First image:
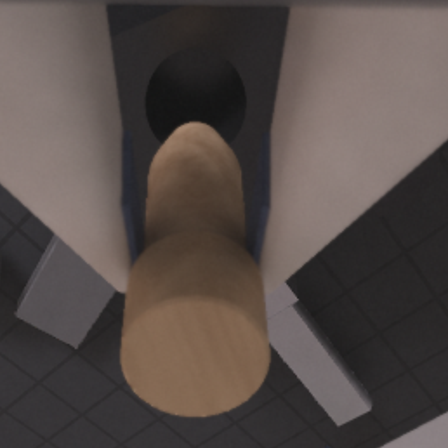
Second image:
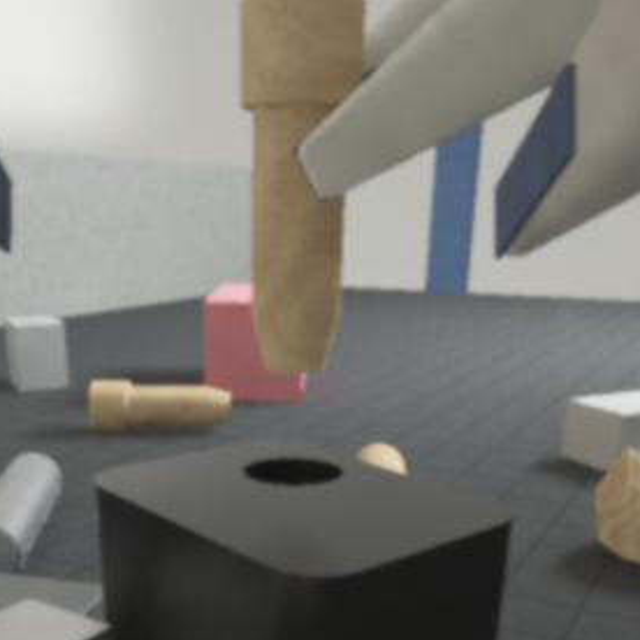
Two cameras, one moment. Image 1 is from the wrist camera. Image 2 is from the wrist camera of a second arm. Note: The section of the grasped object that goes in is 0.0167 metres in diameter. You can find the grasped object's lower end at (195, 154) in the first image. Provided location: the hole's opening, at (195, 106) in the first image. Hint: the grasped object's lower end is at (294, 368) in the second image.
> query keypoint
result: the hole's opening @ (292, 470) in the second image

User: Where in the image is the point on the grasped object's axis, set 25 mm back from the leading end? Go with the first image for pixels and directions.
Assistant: (195, 226)

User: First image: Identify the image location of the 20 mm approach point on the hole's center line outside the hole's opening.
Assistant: (195, 153)

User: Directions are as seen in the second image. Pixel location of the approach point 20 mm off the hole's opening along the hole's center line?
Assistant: (294, 370)

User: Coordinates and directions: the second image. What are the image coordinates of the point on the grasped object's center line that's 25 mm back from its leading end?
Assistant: (297, 228)

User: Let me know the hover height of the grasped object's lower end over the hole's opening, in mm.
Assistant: 20

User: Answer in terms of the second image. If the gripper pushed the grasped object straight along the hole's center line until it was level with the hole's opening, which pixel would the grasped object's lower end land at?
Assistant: (292, 470)

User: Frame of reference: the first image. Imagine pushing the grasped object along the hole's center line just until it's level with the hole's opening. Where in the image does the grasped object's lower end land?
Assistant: (195, 106)
